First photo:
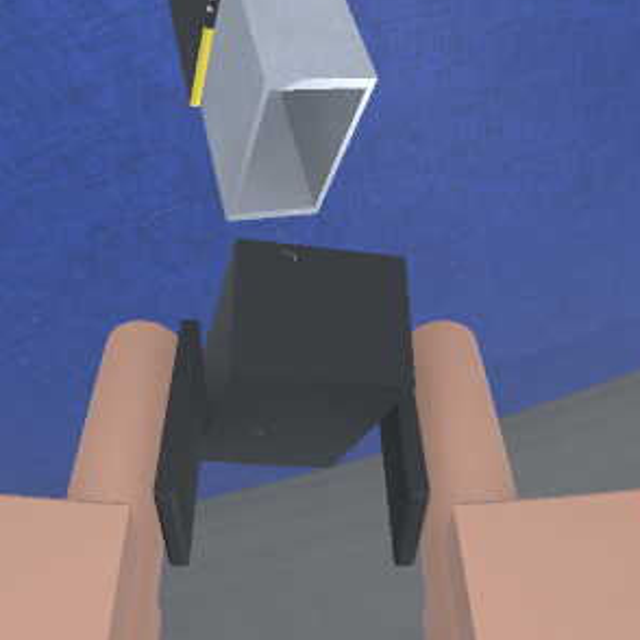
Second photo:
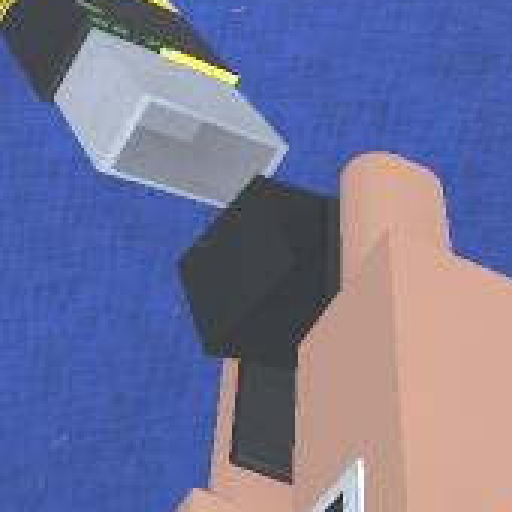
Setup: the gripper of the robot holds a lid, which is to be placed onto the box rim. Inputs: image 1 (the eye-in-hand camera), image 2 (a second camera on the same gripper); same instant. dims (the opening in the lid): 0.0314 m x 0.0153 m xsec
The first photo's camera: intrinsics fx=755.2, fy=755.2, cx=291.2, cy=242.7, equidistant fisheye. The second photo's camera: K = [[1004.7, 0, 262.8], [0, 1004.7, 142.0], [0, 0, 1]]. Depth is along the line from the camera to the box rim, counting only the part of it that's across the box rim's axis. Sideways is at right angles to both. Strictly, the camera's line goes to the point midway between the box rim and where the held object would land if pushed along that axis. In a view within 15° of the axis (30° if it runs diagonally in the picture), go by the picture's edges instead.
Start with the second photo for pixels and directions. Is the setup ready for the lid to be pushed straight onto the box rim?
Not yet. Swing the lid's rear end 12 degrees right and 6 degrees to the near side, pivoting on its leading end. Move the lid 4.6 mm left and 13.1 mm to the near side. Then slide it straight on.
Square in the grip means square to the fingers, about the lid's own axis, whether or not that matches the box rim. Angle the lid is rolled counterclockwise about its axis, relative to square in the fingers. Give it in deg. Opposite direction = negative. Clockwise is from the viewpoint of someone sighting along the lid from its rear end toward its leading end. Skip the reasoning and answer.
-12
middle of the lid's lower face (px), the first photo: (289,313)
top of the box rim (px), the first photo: (294,156)
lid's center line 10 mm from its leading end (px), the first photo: (289,382)
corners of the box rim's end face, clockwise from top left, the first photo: (265,80), (377,77), (316,213), (226,221)
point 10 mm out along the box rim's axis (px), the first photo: (313,219)
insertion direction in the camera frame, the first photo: [-0.23, -0.86, 0.46]
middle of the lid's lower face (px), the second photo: (303,243)
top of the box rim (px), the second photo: (198,158)
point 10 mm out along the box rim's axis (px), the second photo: (224,192)
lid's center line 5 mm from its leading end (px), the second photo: (314,268)
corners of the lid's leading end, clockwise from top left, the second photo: (256,171), (421,226), (342,302), (174,262)
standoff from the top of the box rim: 16.2 mm
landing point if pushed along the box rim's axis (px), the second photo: (257,187)
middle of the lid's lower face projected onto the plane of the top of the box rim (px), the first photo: (263,213)
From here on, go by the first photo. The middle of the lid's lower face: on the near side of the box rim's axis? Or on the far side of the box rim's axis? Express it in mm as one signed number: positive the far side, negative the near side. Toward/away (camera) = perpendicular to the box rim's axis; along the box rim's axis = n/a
12.4
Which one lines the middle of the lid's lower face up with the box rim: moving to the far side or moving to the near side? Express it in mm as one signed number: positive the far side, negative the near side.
-12.4
